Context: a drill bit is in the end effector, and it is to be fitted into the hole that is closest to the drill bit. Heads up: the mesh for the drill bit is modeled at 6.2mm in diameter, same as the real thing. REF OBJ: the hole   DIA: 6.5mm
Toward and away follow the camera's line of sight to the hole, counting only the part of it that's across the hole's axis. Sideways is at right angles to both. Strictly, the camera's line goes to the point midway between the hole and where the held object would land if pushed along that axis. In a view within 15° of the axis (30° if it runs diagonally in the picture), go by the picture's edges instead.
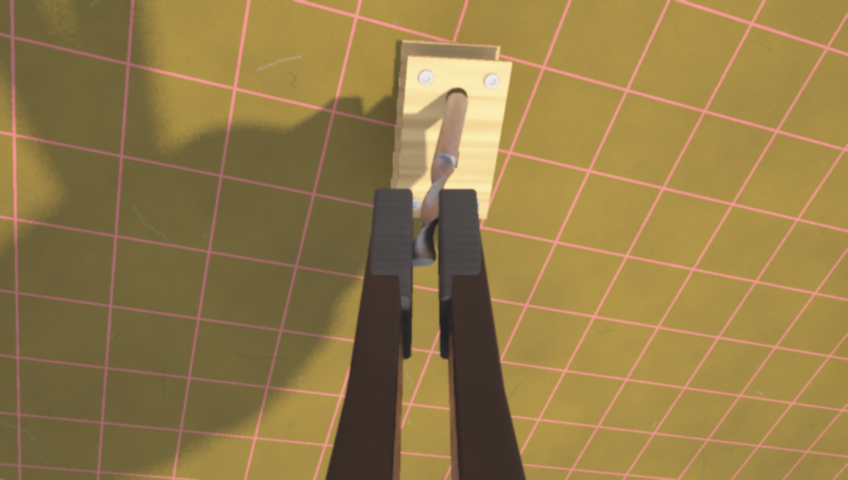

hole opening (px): [456, 97]
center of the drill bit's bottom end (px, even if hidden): [458, 100]
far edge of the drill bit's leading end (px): [461, 107]
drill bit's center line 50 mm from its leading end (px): [430, 221]
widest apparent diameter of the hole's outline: 22 px
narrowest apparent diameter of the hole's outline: 21 px
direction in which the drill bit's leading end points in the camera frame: [0.16, -0.72, 0.68]
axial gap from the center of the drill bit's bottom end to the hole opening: 3.5 mm
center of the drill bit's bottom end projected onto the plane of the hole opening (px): [456, 96]

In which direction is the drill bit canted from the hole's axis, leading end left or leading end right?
right

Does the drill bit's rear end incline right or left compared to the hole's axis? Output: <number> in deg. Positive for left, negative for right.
20.8

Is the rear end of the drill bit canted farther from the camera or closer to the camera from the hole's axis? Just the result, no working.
farther

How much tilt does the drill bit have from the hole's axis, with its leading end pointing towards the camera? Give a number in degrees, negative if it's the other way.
5.7
